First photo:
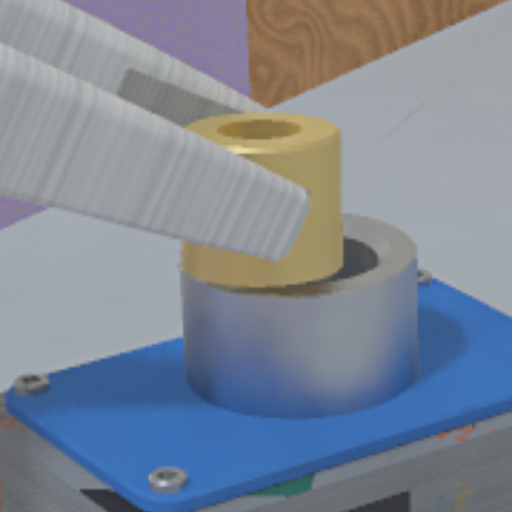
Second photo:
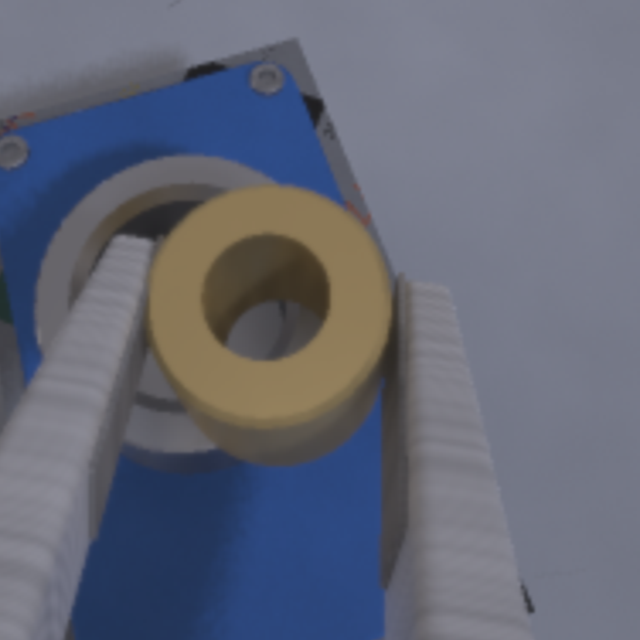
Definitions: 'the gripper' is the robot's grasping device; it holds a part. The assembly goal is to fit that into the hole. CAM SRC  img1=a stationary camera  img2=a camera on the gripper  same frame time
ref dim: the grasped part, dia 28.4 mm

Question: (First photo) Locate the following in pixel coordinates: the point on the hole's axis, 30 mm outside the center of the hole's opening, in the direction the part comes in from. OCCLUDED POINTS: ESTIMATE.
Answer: (292, 94)
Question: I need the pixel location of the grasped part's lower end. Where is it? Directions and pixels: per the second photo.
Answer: (278, 353)
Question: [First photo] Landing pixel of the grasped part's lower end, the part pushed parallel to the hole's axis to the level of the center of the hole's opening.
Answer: (263, 283)
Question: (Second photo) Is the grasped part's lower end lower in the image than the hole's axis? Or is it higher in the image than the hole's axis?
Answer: Lower
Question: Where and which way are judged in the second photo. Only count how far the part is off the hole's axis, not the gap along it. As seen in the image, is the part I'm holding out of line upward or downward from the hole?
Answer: downward
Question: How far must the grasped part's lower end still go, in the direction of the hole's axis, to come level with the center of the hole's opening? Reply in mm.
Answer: 4 mm
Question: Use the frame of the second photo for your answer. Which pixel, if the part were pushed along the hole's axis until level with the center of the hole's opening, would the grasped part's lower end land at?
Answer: (278, 360)
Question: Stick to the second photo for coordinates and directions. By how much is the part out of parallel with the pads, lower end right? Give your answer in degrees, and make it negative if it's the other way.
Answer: +7
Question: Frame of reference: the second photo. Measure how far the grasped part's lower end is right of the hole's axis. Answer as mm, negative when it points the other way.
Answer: +13
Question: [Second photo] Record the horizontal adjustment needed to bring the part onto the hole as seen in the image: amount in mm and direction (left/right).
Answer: 13 mm left
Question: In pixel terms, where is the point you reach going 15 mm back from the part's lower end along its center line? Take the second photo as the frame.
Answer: (271, 319)
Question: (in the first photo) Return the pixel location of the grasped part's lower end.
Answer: (262, 263)
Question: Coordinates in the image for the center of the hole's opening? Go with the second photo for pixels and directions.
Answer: (185, 290)
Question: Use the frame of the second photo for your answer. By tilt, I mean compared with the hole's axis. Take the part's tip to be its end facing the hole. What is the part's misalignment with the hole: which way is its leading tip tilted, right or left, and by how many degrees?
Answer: Right, 5 degrees
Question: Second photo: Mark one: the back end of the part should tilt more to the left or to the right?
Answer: right
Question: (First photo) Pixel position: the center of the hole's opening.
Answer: (298, 251)
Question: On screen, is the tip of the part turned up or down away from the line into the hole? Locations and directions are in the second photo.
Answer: down
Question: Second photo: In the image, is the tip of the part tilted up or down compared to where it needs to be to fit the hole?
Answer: down
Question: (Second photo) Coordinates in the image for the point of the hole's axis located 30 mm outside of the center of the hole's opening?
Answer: (169, 215)
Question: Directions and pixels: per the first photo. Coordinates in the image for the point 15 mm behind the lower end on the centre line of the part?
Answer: (260, 181)
